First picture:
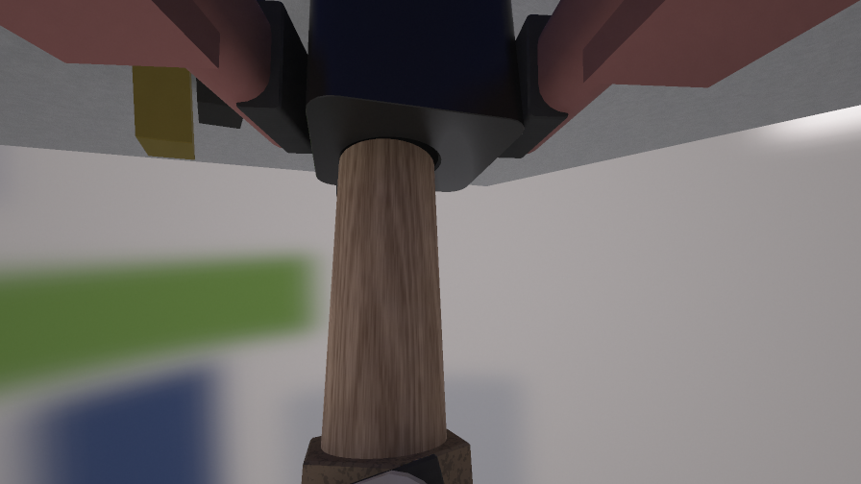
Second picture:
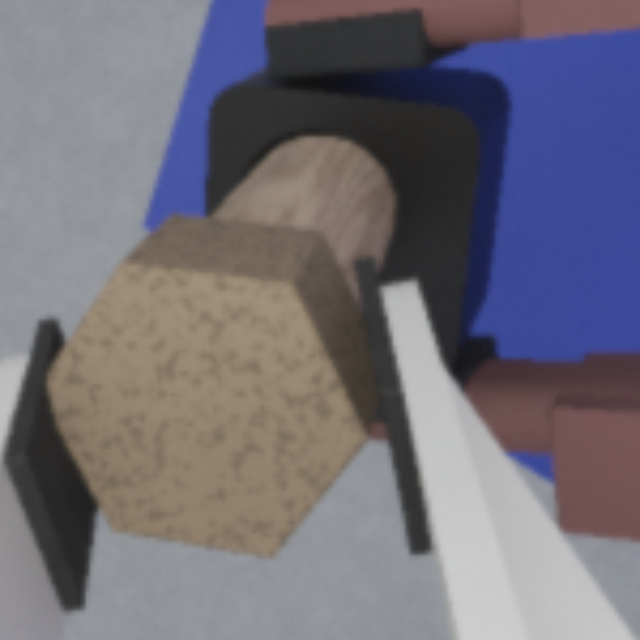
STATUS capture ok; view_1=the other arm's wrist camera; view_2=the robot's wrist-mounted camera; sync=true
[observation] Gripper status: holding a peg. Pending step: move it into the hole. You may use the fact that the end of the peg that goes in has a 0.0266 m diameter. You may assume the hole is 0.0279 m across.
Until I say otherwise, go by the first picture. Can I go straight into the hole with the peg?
No. Tilt the peg's back end 8 deg to the far side, pivoting on its leading end. Shift the peg 0.10 cm right and 0.18 cm to the far side. Then slide it straight in.
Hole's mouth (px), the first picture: x=390, y=162
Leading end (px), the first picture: x=387, y=167
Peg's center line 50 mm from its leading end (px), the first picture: x=386, y=353
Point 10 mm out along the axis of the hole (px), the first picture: x=391, y=195
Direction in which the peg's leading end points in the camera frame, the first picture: [-0.04, -0.95, 0.32]
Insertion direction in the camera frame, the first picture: [-0.04, -0.98, 0.19]
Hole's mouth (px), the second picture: x=314, y=211
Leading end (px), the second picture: x=319, y=209
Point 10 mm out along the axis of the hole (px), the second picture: x=298, y=227
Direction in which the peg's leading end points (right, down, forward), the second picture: [0.23, -0.28, 0.93]
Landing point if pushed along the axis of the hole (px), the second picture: x=323, y=206
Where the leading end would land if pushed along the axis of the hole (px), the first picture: x=387, y=160
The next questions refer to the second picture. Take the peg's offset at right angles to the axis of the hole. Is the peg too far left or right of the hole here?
right
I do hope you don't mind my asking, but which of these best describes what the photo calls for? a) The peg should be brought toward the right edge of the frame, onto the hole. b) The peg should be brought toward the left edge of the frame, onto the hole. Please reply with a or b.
b
